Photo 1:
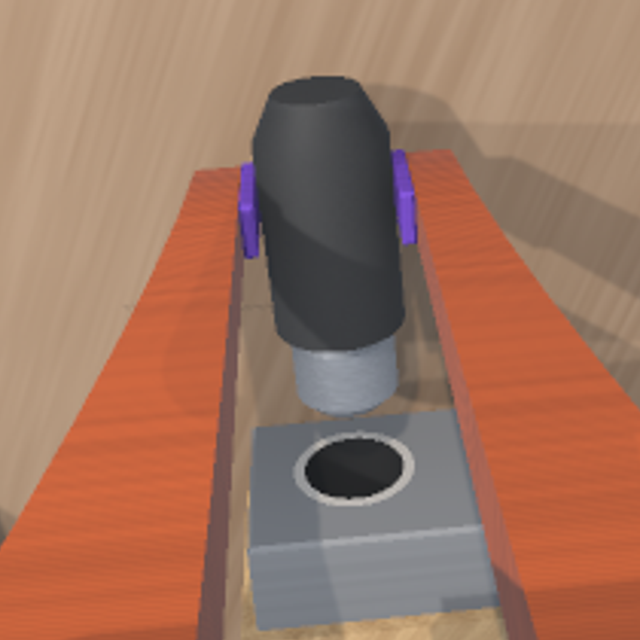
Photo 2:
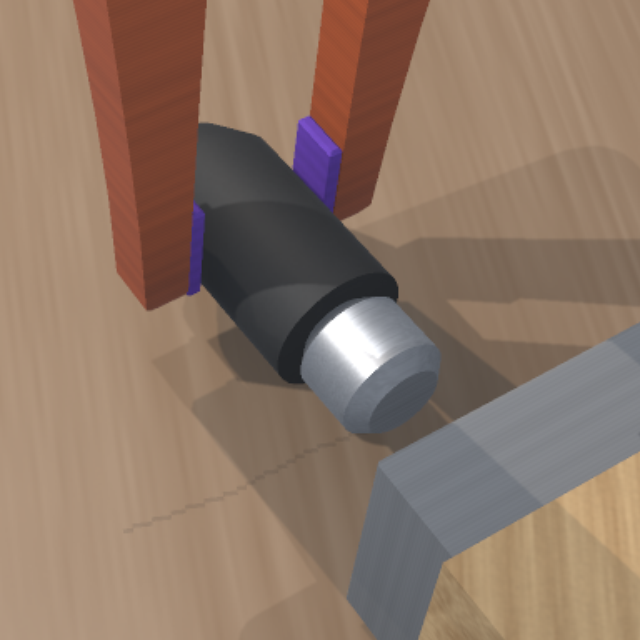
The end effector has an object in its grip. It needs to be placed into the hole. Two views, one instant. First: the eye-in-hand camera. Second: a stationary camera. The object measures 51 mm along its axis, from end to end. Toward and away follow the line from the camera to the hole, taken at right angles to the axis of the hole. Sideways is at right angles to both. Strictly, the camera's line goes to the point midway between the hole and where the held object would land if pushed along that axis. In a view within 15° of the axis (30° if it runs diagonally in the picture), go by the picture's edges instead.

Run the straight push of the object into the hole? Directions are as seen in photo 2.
Yes. It's lined up and straight, so slide it straight in.
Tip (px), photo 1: (349, 397)
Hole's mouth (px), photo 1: (354, 467)
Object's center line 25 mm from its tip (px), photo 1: (333, 253)
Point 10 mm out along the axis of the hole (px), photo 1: (349, 415)
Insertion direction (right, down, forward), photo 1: [0.06, 0.91, 0.40]
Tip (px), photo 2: (403, 402)
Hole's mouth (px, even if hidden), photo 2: (466, 478)
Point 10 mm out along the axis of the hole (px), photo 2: (418, 420)
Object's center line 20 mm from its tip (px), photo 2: (311, 299)
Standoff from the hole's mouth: 13.3 mm
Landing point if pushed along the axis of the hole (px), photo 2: (466, 477)
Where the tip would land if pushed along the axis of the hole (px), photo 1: (354, 467)
